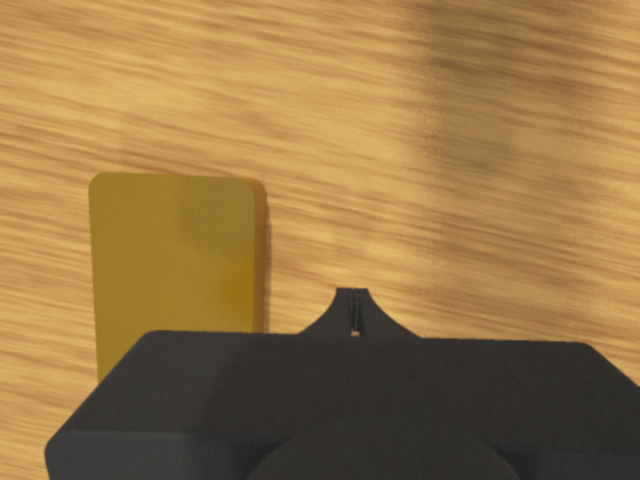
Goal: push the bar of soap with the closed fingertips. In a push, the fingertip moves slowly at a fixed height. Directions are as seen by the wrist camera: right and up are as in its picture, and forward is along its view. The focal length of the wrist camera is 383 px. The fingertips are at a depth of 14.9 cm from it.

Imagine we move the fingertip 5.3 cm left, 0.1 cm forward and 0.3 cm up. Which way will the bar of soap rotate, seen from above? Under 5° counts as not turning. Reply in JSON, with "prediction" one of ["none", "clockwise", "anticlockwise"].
{"prediction": "none"}

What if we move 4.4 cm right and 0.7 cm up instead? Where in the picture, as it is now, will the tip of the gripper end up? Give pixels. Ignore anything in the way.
(465, 282)

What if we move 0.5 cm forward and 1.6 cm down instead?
(350, 339)
